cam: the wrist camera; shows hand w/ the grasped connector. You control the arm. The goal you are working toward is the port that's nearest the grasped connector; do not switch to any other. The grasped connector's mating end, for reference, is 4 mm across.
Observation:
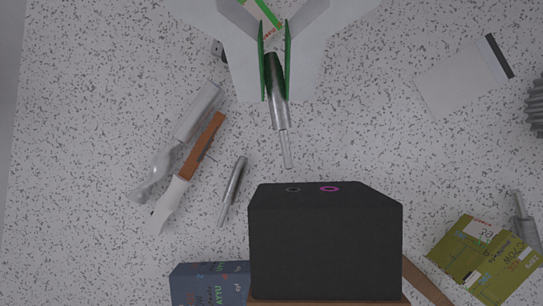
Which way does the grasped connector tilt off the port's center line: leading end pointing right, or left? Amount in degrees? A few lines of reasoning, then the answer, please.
Leading end at [289, 168]
30 mm back along its center line: [278, 101]
If it were straight, that would be at [287, 101]
The difference has a component of 8.9 px left
At about 2.3 px/mm, that's 8.9 / 2.3 = 3.9 mm
Its tail end leans asin(3.9 / 30) = 7° that way, so its leading end points right
=> Right, 7°
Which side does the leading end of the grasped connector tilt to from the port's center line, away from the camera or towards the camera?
Away
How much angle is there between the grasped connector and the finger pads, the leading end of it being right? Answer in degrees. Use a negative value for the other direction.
9
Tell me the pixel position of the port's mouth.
[293, 189]
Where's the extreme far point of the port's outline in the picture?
[292, 188]
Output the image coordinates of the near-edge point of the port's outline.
[293, 191]
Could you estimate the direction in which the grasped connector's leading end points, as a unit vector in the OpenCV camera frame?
[0.17, 0.98, 0.12]
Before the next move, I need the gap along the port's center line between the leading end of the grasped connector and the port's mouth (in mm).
8.8 mm
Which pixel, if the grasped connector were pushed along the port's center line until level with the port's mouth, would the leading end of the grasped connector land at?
[289, 188]
